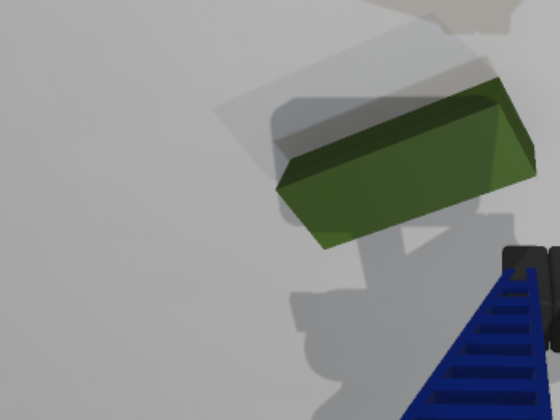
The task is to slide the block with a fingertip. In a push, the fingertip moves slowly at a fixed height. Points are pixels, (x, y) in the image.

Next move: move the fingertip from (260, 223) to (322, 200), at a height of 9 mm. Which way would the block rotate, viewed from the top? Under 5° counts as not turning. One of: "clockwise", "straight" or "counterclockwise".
straight
